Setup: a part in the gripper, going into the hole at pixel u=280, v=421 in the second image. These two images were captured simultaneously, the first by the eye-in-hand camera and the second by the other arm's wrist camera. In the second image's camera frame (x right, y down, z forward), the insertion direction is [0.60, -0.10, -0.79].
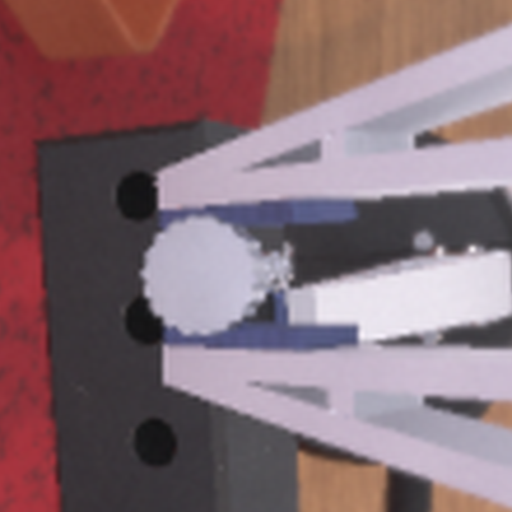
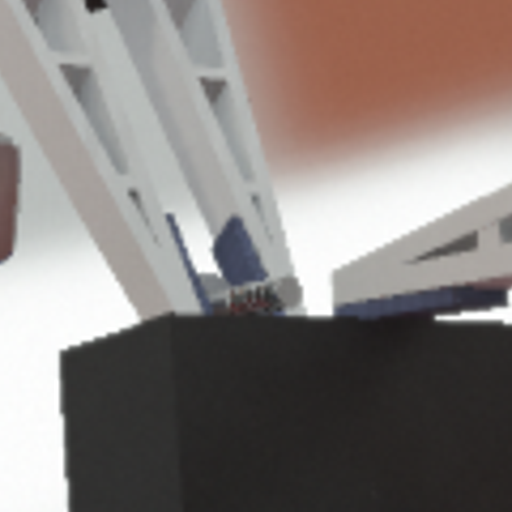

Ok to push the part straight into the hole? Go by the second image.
Not yet. Tilt the part's rear end 3° toward the bottom of the picture, pivoting on its tip. Shift the part 17.5 mm toward the bottom of the picture and 8.5 mm nearer to the camera. Then slide it straight in.
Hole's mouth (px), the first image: (144, 320)
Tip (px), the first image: (272, 271)
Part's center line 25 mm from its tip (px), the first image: (206, 275)
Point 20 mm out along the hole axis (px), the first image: (71, 331)
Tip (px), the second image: (290, 291)
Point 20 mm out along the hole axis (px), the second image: (206, 432)
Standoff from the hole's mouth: 2.8 mm
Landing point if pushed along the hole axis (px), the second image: (301, 288)
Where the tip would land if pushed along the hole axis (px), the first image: (279, 270)
